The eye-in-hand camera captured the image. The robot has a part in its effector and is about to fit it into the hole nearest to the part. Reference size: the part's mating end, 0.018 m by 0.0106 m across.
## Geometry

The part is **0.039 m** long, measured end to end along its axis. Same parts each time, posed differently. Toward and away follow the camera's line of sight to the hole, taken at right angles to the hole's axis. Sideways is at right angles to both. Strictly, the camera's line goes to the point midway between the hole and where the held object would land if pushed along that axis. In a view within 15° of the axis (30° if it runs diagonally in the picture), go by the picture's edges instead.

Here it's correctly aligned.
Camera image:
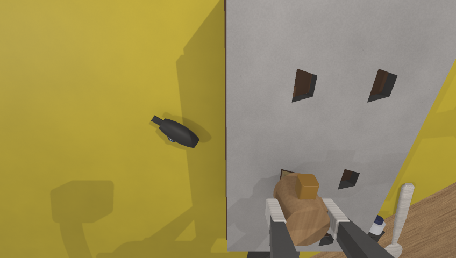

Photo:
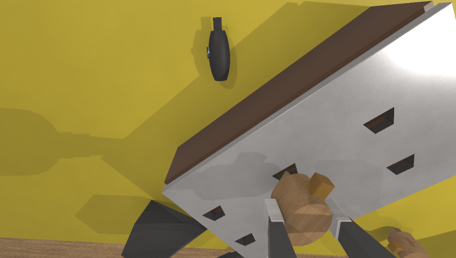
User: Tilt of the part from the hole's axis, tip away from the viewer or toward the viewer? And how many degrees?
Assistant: 4° away
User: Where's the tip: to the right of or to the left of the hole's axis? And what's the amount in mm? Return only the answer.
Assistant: 2.9 mm left
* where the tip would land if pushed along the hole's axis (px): (284, 178)

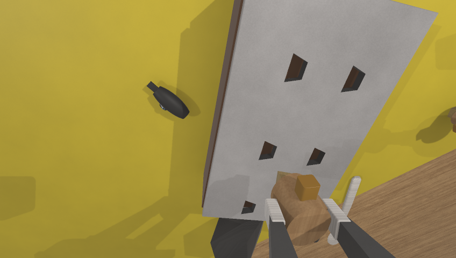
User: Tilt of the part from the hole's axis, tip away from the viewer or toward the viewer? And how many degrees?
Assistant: 2° toward
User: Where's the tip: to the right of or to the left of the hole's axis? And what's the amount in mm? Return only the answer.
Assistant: 2.1 mm right
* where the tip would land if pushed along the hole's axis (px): (272, 154)

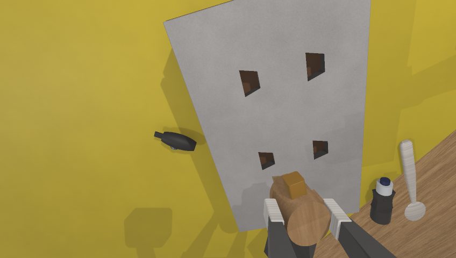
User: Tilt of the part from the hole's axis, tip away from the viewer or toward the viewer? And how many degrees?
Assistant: 4° away
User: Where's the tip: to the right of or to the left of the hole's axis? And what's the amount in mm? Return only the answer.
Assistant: 5.0 mm right
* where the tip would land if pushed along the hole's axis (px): (273, 160)

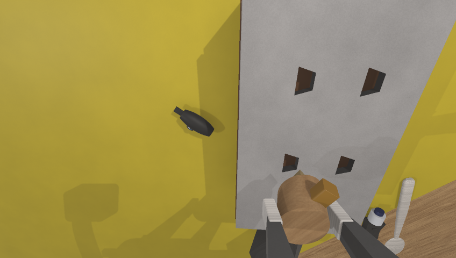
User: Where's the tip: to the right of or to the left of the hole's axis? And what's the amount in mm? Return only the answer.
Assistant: 1.5 mm right
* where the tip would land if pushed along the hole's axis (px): (291, 159)

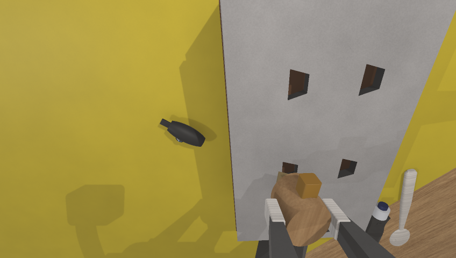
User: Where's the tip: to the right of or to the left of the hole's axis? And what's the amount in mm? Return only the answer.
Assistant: 6.8 mm left
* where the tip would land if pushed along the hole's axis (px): (279, 170)

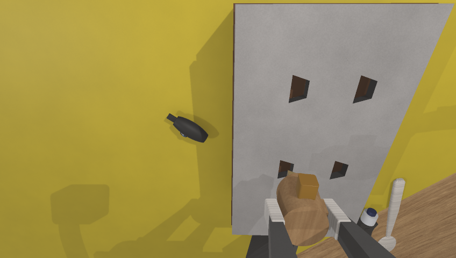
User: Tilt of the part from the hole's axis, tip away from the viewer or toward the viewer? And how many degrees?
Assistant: 3° away
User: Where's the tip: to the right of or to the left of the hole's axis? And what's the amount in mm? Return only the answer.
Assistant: 2.8 mm right
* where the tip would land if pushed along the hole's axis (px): (286, 161)

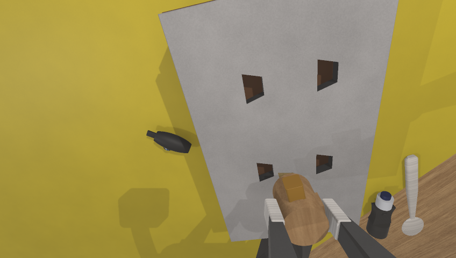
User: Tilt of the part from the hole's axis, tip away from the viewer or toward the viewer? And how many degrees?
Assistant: 1° away
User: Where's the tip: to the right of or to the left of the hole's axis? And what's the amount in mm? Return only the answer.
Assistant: 14.1 mm right
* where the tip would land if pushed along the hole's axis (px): (283, 168)
